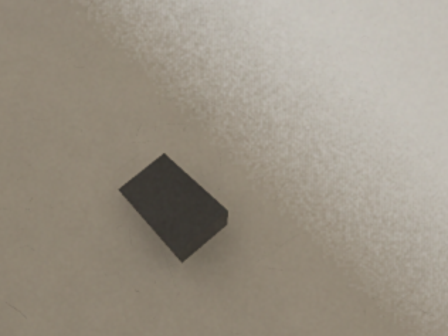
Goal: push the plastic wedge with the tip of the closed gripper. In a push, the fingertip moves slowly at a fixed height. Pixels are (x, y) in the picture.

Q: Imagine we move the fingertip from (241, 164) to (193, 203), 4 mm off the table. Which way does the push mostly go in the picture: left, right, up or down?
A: left

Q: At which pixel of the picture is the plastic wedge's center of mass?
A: (180, 212)

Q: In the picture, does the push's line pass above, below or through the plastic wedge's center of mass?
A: Through it

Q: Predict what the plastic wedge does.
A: It slides along with almost no turn.
